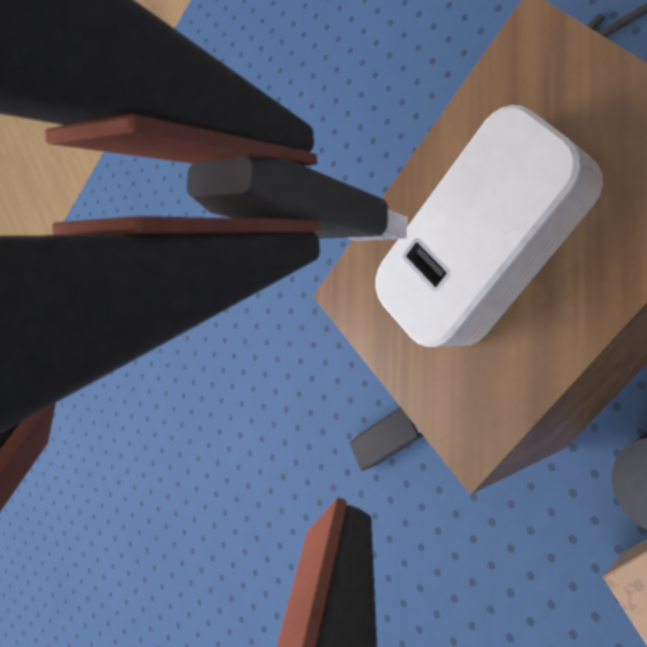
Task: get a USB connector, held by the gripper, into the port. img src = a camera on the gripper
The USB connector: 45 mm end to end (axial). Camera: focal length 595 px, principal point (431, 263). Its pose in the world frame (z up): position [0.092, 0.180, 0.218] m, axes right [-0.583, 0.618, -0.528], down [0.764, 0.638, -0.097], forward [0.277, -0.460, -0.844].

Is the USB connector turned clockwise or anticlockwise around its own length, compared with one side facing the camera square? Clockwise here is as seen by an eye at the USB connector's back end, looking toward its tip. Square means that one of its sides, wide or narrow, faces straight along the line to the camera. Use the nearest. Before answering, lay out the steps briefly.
Across its tip, its midline runs from (380, 240) to (381, 218)
Square to the camera, that would run from (378, 239) to (384, 218)
So it's rolled about 18° anticlockwise
So: anticlockwise
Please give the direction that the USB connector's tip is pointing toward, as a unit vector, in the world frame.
[0.09, -0.10, -0.99]
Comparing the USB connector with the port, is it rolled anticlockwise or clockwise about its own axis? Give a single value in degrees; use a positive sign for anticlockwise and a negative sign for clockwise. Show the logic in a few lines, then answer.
Across its tip, its midline runs from (380, 240) to (381, 218)
Matched to the port, that would run from (374, 237) to (388, 220)
So it's rolled about 42° anticlockwise
So: 42
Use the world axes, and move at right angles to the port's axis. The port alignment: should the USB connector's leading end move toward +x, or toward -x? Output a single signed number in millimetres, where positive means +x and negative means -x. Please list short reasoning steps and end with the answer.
Move toward the bottom of the picture ≈ 5.7 mm, along [0.87, 0.49, 0.00]
Move away from the viewer ≈ 5.8 mm, along [0.49, -0.87, 0.00]
x: 5.7 × 0.87 + 5.8 × 0.49 = 7.8 mm
So: 7.8
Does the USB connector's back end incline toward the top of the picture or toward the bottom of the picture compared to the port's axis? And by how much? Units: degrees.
2° up
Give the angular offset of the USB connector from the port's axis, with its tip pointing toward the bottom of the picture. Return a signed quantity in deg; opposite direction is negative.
2
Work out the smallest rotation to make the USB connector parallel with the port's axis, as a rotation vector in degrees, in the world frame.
[6, 5, 0]
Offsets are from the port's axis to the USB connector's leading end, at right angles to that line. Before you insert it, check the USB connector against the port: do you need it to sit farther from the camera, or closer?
Farther
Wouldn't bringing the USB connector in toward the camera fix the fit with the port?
No
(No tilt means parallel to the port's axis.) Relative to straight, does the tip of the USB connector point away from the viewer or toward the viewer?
away
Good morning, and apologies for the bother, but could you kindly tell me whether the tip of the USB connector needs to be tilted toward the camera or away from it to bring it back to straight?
Toward
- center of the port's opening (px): (426, 264)
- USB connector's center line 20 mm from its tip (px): (325, 211)
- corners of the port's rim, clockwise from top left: (416, 240), (447, 272), (435, 288), (405, 256)
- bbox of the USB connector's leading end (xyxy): [355, 216, 408, 241]
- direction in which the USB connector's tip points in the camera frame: [0.41, 0.10, 0.91]
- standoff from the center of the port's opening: 28.0 mm
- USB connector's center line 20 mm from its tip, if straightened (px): (312, 212)
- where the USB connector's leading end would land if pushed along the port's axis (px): (450, 245)
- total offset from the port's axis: 8.1 mm
